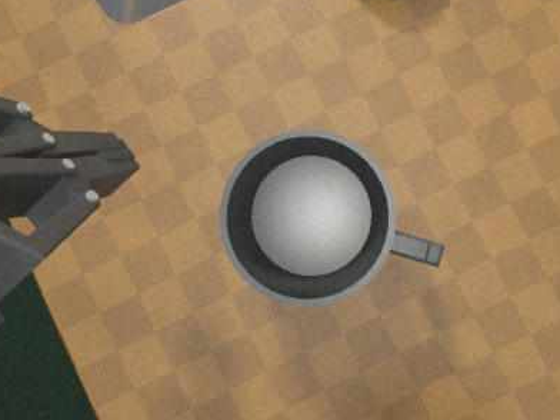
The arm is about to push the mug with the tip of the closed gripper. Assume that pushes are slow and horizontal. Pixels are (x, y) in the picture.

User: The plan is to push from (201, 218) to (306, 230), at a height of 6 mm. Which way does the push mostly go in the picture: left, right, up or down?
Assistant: right

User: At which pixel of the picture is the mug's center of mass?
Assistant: (320, 218)

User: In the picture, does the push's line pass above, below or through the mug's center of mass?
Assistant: Below it

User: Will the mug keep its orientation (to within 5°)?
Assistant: No.
